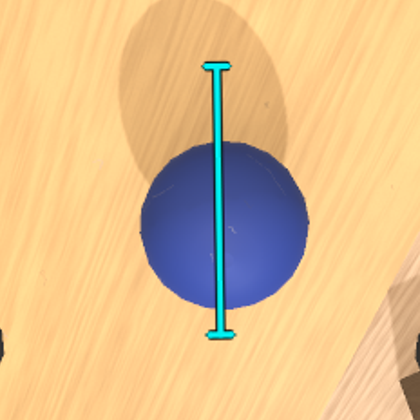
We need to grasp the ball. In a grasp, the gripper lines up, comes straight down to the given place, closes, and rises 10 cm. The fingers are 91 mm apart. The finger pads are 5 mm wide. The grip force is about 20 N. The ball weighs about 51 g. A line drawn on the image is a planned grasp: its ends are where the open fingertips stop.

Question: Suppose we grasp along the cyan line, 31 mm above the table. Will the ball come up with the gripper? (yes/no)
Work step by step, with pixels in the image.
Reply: Open fingertips: (216, 66) and (220, 334)
Way in: clear.
The fingers overlap it by 24 mm from their tips.
Width at the pads: 53 mm
Once gripped, the pads press on it about 10° from head-on.
Weight: about 51 g
Center of mass: (224, 225), 2 mm horizontally from the middle of where it's gripped
The pads can hold that.
Answer: yes
